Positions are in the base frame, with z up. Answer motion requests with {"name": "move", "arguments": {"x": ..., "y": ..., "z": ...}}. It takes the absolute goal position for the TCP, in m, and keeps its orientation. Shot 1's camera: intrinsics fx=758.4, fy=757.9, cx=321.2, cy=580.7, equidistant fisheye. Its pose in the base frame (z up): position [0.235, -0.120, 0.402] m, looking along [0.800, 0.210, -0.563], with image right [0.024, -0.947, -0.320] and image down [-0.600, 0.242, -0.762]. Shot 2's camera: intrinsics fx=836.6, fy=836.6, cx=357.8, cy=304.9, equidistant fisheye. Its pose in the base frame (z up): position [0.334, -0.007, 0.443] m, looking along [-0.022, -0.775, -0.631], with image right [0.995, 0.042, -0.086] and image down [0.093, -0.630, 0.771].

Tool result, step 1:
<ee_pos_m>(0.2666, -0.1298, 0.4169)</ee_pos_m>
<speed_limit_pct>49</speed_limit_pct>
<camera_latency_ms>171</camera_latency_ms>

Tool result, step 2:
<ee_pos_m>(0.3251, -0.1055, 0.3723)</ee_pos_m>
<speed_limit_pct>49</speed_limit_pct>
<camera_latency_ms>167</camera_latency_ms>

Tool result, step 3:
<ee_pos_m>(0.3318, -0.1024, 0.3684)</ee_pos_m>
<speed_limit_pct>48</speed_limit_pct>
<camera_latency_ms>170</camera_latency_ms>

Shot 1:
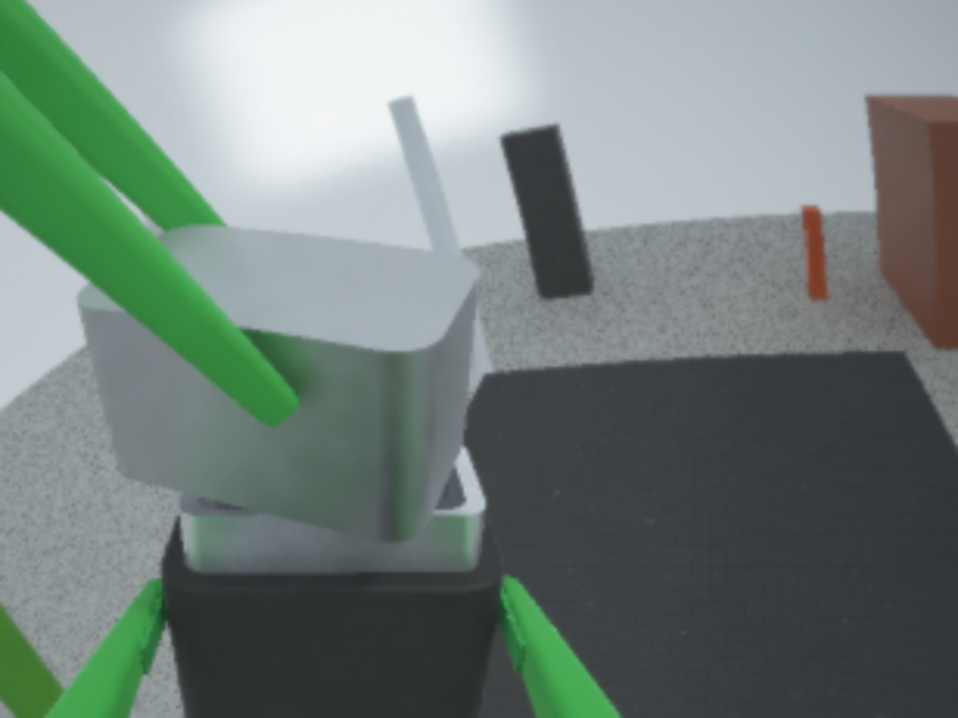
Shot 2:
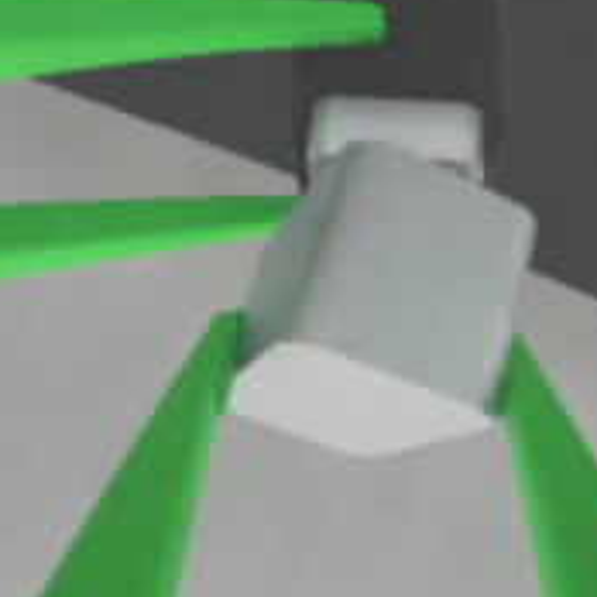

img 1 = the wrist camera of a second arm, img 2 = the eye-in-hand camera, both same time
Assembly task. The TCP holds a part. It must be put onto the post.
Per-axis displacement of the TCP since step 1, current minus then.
(0.0652, 0.0274, -0.0485)
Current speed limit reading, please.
48%
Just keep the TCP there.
{"name": "move", "arguments": {"x": 0.3318, "y": -0.1024, "z": 0.3684}}
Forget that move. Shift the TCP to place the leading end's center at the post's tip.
{"name": "move", "arguments": {"x": 0.3324, "y": -0.1070, "z": 0.3621}}
